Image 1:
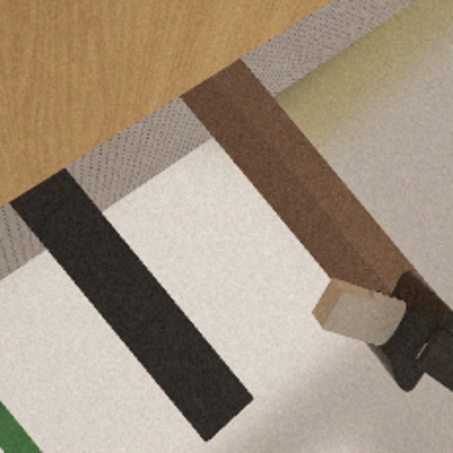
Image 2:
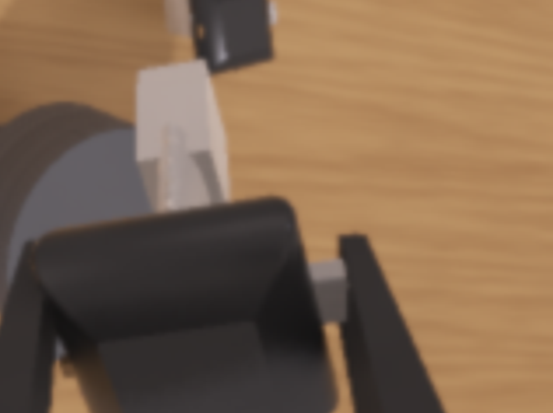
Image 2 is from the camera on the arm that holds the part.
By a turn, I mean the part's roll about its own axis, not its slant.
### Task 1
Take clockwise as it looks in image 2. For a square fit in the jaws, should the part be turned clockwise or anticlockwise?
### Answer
Clockwise
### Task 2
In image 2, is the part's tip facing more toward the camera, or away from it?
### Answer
Away
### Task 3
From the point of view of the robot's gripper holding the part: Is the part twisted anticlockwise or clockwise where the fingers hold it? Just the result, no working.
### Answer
Anticlockwise
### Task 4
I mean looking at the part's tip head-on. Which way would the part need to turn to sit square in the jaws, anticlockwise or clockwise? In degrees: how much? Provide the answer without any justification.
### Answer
Anticlockwise, 11°
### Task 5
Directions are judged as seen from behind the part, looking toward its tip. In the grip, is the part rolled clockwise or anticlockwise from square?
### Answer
Anticlockwise
